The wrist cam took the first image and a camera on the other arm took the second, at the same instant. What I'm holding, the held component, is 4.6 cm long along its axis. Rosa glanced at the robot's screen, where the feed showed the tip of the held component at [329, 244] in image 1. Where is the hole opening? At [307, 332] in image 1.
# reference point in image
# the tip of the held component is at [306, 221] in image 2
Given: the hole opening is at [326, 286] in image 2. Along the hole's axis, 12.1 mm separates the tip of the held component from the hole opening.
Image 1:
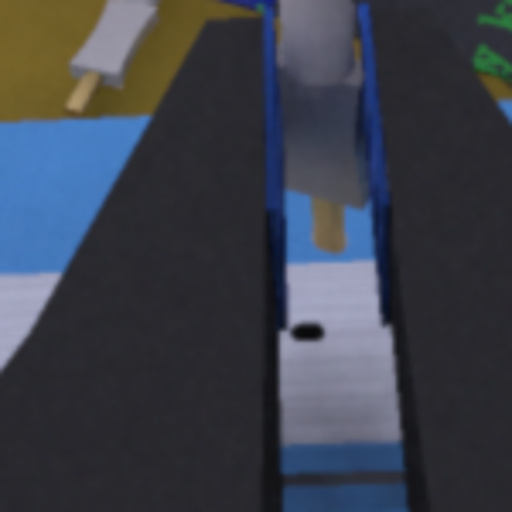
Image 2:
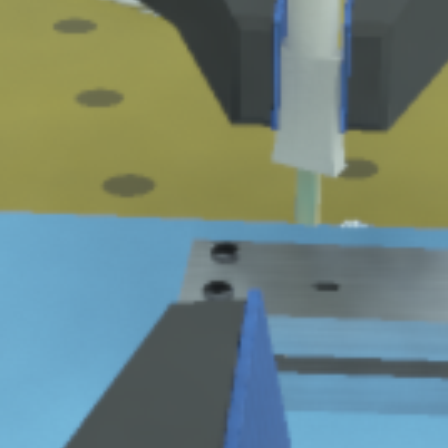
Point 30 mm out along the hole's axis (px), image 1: [297, 164]
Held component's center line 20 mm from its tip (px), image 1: [322, 115]
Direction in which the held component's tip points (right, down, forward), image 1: [0.08, 0.79, 0.61]
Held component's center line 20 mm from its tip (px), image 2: [310, 95]
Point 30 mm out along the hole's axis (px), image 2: [331, 98]
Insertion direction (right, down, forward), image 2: [-0.06, 0.90, 0.43]
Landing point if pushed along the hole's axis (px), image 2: [305, 296]
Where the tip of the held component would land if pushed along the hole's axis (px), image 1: [332, 307]
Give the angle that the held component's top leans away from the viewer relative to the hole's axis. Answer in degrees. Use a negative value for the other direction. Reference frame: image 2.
-4
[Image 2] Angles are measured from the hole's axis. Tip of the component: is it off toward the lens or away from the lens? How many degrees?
Away from the lens, 4°
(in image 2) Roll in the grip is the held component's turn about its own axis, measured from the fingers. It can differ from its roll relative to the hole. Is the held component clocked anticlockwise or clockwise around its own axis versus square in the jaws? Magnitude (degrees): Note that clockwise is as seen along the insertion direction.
Can't tell exactly from this view: probably between 36° clockwise and 8° clockwise. I'd look again from closer, or from another side.
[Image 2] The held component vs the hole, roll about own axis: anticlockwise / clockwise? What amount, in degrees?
Unclear from this view: probably between 33° clockwise and 4° clockwise. A closer look or another angle would help.
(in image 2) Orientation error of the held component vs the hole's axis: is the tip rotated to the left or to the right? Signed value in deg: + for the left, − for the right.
0
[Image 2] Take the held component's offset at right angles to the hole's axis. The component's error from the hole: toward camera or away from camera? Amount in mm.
Toward camera, 3.1 mm.
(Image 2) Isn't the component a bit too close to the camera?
Yes
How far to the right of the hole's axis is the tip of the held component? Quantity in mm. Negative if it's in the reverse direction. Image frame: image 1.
3.0
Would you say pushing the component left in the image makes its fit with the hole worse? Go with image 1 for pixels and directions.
No
